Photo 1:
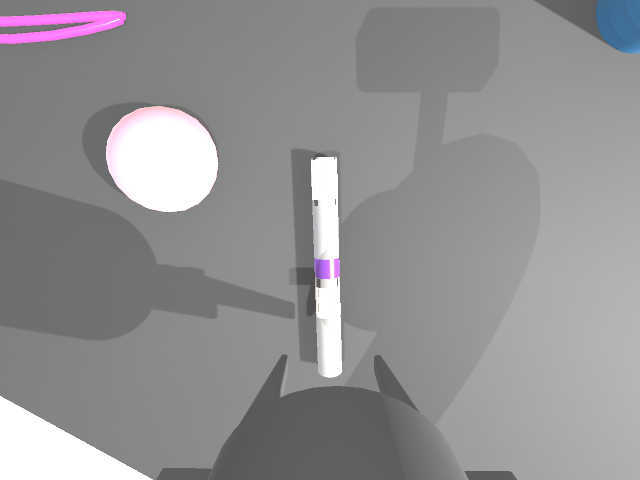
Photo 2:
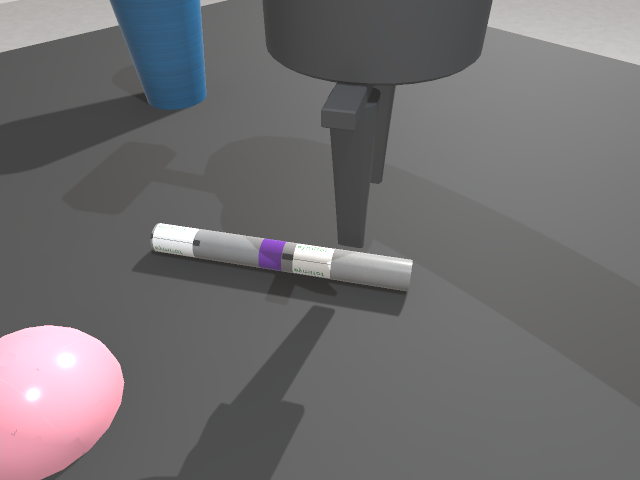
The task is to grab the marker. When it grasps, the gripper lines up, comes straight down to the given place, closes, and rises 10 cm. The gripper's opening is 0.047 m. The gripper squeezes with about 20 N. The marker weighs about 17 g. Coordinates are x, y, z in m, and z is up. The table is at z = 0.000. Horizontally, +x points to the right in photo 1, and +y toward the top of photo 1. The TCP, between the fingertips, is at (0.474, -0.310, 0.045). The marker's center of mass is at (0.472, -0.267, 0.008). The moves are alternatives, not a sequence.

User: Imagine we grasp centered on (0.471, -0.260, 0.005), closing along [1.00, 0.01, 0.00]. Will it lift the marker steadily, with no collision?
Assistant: Yes.

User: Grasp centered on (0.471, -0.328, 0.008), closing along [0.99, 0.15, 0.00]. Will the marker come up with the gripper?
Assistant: Yes

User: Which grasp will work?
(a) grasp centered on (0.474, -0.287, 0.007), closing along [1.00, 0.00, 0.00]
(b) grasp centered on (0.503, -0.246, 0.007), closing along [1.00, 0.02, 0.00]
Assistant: (a)

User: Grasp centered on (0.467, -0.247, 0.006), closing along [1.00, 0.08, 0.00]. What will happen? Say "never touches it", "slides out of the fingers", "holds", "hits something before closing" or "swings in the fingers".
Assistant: holds

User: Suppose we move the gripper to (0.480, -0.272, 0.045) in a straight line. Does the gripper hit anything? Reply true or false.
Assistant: false

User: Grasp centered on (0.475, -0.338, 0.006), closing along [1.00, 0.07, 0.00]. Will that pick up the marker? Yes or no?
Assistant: Yes

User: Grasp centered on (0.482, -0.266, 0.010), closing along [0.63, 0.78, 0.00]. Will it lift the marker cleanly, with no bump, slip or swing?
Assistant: No

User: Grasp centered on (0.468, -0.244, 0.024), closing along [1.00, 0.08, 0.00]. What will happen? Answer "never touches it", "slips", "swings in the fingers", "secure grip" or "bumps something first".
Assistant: never touches it

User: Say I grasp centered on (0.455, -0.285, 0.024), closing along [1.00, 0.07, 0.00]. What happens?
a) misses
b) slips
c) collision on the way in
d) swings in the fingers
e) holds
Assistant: a

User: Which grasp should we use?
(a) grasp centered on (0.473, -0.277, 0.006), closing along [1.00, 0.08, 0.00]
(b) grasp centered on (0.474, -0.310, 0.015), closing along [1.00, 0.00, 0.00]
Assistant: (a)
